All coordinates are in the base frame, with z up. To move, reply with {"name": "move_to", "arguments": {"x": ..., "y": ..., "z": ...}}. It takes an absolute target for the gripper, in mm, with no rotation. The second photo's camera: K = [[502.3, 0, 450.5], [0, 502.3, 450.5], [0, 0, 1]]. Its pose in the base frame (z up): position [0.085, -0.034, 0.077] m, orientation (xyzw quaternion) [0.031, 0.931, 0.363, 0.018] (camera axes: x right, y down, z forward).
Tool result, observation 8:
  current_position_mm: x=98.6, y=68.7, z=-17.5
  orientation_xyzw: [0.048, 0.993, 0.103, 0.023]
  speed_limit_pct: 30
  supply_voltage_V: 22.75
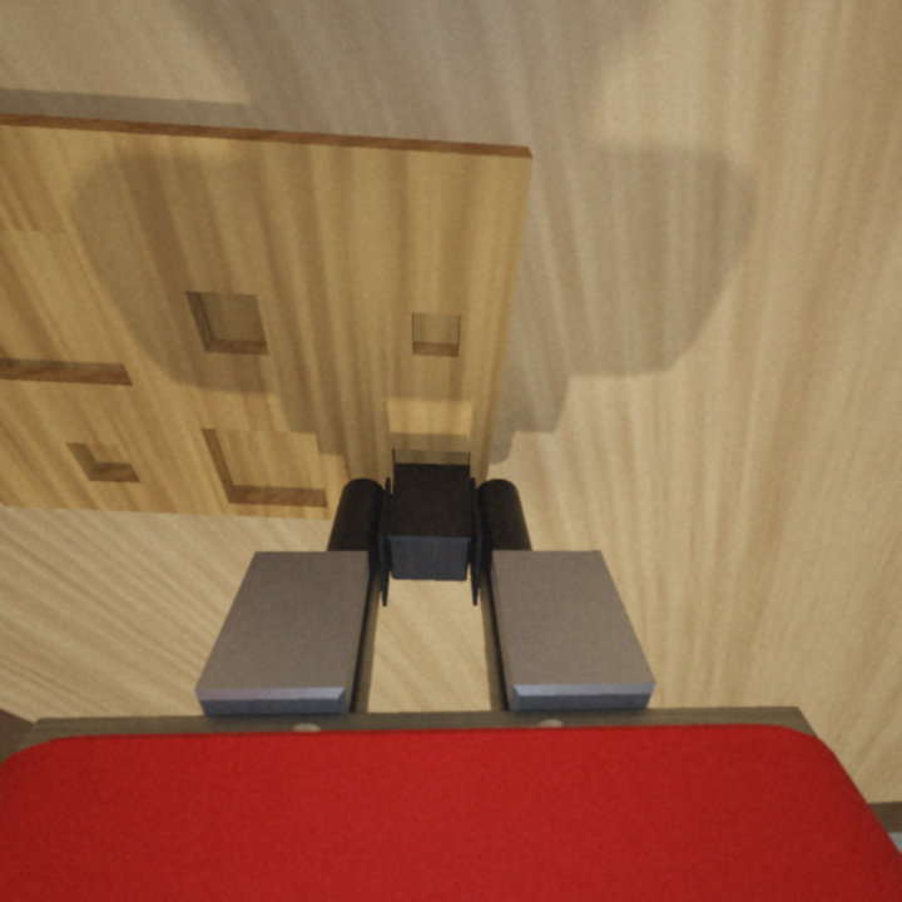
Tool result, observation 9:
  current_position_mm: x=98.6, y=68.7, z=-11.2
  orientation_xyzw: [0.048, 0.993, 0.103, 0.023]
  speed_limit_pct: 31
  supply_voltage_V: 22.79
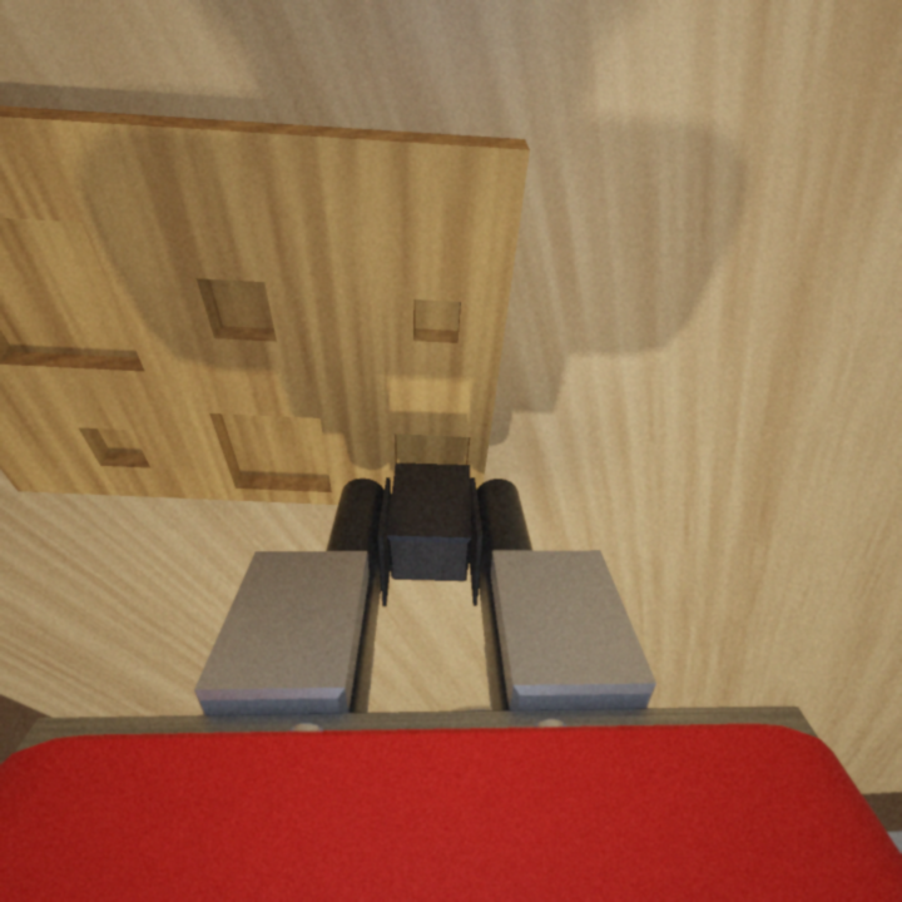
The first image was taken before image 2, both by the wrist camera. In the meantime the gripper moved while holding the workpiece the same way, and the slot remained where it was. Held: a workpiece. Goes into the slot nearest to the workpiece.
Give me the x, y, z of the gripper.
x=98.6, y=68.7, z=-11.2
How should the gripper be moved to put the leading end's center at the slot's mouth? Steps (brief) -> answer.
Now at x=98.6, y=68.7, z=-11.2
Move by x=0.6, y=-0.9, z=-8.3
x: 98.6 + 0.6 = 99.2
y: 68.7 - 0.9 = 67.8
z: -11.2 - 8.3 = -19.5
Final answer: {"name": "move_to", "arguments": {"x": 99.2, "y": 67.8, "z": -19.5}}
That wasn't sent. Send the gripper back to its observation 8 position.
{"name": "move_to", "arguments": {"x": 98.6, "y": 68.7, "z": -17.5}}
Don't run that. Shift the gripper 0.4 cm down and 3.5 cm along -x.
{"name": "move_to", "arguments": {"x": 63.6, "y": 68.7, "z": -15.2}}
